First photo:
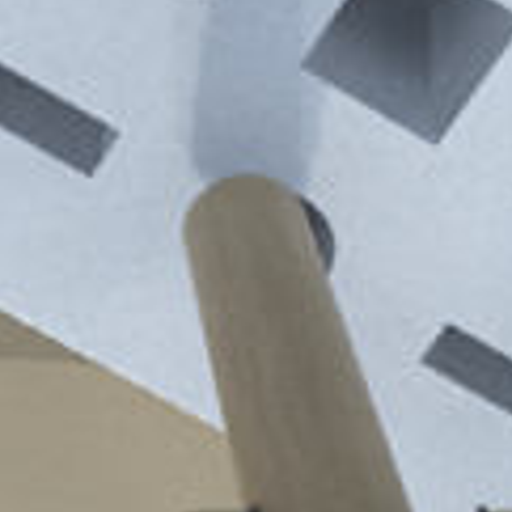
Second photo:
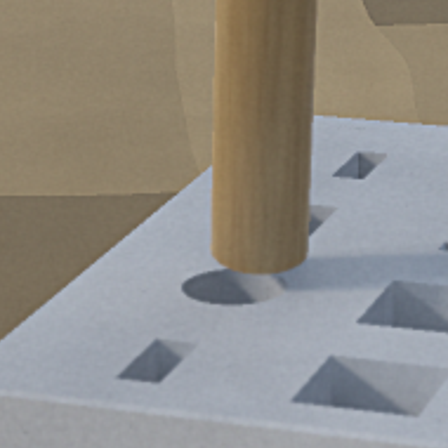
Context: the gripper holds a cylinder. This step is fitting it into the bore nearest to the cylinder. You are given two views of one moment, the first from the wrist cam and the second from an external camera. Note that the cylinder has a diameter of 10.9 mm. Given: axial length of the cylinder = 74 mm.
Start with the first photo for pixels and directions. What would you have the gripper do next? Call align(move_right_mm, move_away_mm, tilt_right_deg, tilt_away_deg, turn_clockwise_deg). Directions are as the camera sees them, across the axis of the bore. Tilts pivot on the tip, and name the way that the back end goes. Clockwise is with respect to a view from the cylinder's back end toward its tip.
align(2.3, 3.1, -10, 1, 0)
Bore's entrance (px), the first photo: [269, 248]
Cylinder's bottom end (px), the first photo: [244, 231]
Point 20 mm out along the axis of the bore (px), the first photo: [258, 363]
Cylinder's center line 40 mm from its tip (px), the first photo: [320, 488]
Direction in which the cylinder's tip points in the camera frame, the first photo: [-0.18, -0.35, 0.92]
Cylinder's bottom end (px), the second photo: [259, 250]
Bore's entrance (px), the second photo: [234, 286]
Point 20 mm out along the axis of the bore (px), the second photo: [231, 111]
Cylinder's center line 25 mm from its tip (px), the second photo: [265, 45]
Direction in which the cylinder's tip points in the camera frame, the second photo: [-0.03, 0.93, 0.37]
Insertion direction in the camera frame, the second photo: [0.01, 0.98, 0.20]
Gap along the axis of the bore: 0.0033 m
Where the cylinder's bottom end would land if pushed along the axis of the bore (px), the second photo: [259, 278]
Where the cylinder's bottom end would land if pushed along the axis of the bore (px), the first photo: [246, 214]
